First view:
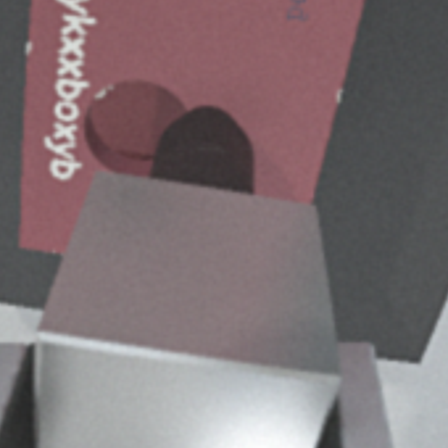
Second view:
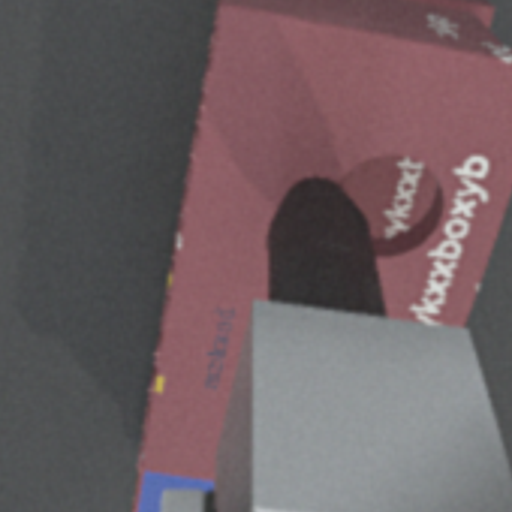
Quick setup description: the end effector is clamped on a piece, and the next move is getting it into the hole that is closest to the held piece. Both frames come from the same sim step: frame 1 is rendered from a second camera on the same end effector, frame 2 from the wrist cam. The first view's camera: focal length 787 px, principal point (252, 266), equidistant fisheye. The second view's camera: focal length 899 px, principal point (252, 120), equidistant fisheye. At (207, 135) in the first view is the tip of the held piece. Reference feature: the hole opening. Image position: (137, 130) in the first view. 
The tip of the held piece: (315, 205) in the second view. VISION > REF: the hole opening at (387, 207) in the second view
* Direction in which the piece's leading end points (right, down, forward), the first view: [-0.01, -0.54, 0.84]
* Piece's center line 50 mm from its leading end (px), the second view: (339, 419)
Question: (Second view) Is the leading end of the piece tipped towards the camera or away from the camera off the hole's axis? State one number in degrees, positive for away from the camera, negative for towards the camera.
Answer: -3.2
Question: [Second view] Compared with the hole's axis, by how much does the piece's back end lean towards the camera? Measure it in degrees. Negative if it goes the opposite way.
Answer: -3.2
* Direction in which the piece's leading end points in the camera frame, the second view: [0.00, -0.43, 0.90]
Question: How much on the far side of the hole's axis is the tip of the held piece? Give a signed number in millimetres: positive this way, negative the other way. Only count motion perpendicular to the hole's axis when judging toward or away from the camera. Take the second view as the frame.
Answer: -3.7
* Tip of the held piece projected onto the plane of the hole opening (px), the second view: (314, 204)
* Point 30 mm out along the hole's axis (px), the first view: (111, 222)
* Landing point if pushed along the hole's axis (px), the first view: (207, 133)
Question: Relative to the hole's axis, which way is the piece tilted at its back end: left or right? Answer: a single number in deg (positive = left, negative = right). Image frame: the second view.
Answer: 1.1
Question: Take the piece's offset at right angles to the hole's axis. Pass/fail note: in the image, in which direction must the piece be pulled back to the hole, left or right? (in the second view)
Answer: Right
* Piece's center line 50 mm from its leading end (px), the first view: (188, 299)
